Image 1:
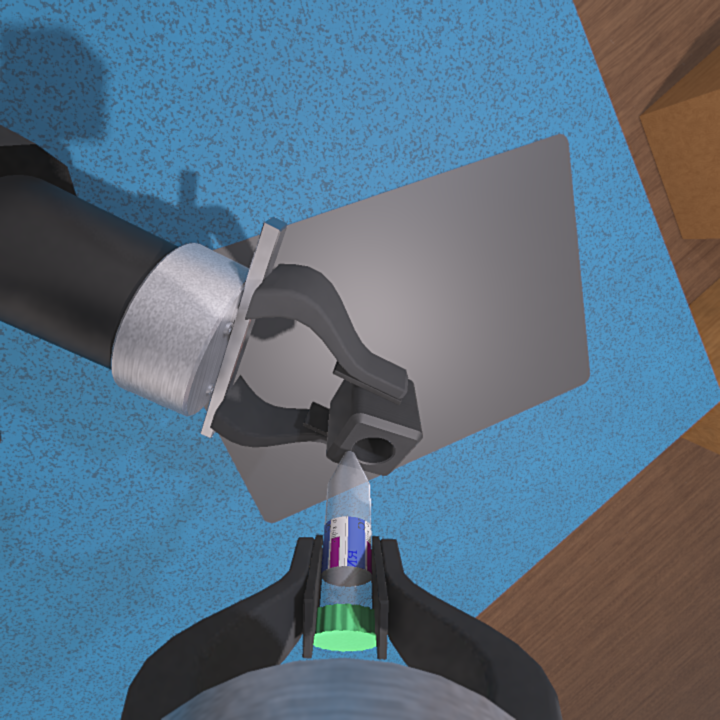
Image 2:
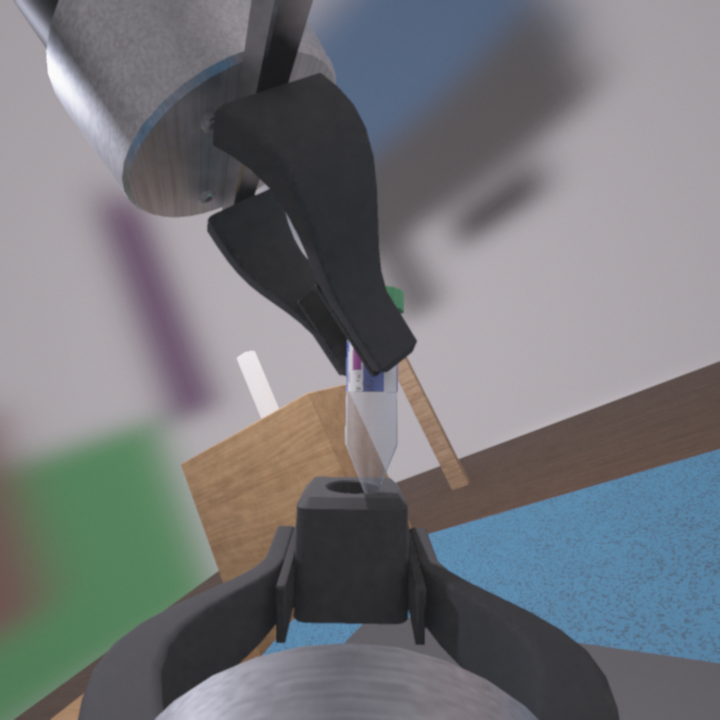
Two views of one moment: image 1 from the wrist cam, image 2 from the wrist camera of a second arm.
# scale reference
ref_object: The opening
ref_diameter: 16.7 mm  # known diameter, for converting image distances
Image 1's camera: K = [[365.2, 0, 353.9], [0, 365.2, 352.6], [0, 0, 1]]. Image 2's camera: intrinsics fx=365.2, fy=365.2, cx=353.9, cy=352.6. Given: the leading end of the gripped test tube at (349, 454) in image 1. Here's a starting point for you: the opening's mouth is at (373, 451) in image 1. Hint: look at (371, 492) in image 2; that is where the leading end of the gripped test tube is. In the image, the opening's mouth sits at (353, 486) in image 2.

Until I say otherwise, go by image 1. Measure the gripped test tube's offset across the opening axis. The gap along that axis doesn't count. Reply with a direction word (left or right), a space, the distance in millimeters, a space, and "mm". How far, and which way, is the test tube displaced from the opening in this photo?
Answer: left 9.3 mm
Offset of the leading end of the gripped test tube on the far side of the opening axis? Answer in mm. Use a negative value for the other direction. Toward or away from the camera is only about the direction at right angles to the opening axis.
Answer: 1.4
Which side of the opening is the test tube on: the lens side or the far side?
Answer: the far side
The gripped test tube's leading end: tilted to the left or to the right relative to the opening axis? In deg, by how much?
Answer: 0°
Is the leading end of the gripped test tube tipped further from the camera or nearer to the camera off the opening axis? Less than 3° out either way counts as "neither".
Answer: neither
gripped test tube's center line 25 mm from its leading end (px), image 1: (348, 515)
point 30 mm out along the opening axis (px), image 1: (375, 527)
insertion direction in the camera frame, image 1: [0.01, -0.62, 0.78]
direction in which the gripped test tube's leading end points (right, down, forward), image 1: [0.01, -0.62, 0.78]
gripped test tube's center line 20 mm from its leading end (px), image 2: (371, 423)
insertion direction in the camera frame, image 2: [-0.01, 0.99, -0.11]
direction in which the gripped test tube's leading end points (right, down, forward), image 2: [-0.01, 0.99, -0.11]
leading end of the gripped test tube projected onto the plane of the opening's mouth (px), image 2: (371, 493)
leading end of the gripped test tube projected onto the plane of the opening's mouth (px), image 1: (349, 453)
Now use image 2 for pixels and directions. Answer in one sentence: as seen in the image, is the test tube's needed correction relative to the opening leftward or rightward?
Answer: Its needed correction is leftward.
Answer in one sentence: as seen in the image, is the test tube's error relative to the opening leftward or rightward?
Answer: Its error is rightward.
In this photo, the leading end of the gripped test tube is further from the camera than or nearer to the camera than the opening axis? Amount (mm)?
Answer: 7.7 mm nearer
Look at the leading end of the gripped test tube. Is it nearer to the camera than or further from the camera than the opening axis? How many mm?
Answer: 7.7 mm nearer
